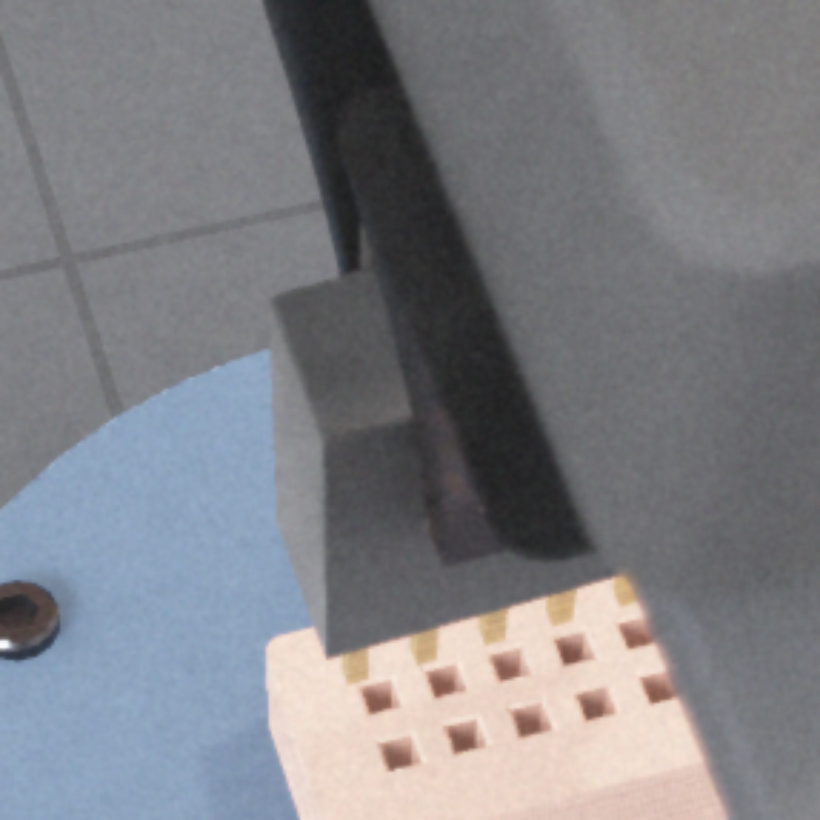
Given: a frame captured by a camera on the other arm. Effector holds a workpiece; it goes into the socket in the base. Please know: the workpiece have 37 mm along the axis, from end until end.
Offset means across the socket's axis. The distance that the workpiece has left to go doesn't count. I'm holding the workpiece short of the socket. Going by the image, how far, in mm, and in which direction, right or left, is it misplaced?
4 mm, left

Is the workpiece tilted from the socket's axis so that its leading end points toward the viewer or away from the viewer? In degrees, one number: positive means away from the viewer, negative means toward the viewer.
6

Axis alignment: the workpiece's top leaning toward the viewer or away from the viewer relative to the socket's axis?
toward

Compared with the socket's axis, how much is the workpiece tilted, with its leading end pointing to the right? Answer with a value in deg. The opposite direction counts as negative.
-1

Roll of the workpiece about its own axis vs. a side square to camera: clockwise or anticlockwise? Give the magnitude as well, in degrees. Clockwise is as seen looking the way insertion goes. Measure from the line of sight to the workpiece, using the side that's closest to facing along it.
24 degrees anticlockwise

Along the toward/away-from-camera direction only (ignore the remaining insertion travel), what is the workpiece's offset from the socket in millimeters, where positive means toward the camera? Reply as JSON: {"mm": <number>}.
{"mm": 1}

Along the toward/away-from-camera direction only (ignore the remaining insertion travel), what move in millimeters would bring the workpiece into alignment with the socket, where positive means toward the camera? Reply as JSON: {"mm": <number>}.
{"mm": -1}

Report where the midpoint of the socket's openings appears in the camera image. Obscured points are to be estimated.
(553,681)

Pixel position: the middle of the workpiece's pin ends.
(513,594)

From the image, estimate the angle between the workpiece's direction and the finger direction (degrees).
0

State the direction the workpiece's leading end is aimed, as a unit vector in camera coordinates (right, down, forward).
[-0.03, 0.46, 0.89]

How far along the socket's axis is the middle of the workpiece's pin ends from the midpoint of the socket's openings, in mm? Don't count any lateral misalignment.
12 mm

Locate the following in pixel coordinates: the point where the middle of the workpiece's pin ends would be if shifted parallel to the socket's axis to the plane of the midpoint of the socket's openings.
(505,684)
